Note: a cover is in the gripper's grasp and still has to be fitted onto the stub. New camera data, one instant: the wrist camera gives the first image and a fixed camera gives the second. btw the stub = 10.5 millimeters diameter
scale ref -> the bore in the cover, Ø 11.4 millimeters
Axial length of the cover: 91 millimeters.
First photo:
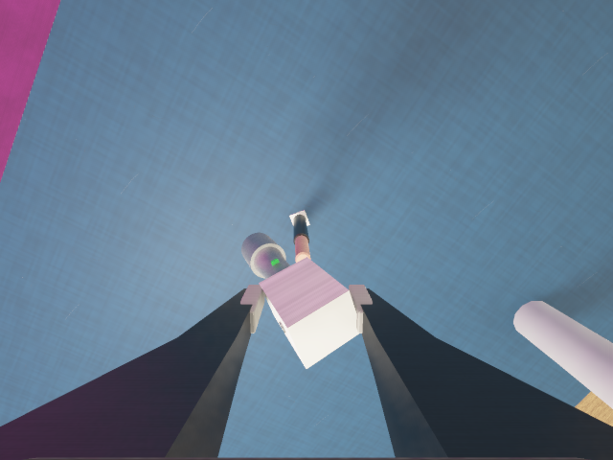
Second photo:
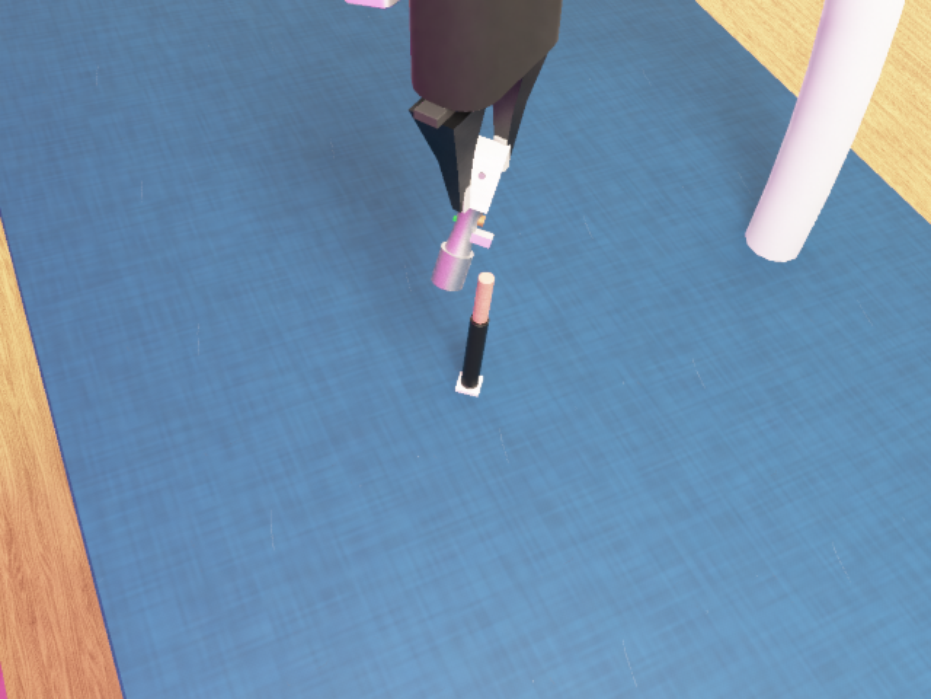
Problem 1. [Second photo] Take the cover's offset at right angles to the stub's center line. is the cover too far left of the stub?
yes

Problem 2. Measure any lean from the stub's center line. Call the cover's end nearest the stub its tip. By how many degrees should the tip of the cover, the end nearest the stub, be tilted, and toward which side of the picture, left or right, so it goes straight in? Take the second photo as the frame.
10° to the right

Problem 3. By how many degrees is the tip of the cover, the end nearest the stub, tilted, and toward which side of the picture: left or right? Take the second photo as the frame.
10° to the left

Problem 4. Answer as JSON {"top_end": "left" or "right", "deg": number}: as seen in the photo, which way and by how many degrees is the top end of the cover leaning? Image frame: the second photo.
{"top_end": "right", "deg": 10}

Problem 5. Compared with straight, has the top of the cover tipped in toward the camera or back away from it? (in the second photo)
It has tipped 20 degrees back away from the camera.

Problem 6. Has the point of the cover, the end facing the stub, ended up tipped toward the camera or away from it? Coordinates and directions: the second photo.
Toward the camera

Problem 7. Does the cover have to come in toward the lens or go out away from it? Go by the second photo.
out

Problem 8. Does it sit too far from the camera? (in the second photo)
No.

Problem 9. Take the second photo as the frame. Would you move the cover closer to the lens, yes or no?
No
